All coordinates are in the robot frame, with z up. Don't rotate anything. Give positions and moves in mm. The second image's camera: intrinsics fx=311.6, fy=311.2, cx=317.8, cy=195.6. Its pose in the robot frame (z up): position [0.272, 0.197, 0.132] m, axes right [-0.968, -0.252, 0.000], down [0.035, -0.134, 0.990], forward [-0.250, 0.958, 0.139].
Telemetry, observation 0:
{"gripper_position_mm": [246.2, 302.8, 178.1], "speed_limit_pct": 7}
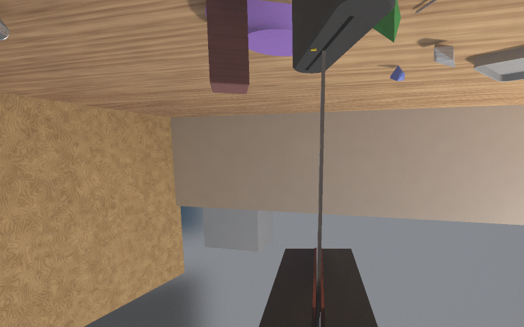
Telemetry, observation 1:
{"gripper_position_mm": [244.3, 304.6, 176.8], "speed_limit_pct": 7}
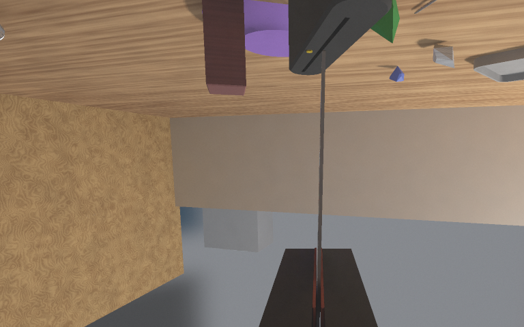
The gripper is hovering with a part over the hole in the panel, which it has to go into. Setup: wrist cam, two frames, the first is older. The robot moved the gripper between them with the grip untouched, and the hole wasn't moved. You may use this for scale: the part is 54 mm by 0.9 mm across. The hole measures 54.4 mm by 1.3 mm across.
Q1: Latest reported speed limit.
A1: 7%

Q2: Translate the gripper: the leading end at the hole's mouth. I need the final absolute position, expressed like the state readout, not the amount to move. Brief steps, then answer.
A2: Now at [244.3, 304.6, 176.8]
Move by [1.5, -1.8, -8.3]
x: 244.3 + 1.5 = 245.8
y: 304.6 - 1.8 = 302.8
z: 176.8 - 8.3 = 168.5
=> [245.8, 302.8, 168.5]

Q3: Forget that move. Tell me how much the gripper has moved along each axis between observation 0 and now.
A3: [-1.9, 1.8, -1.3]
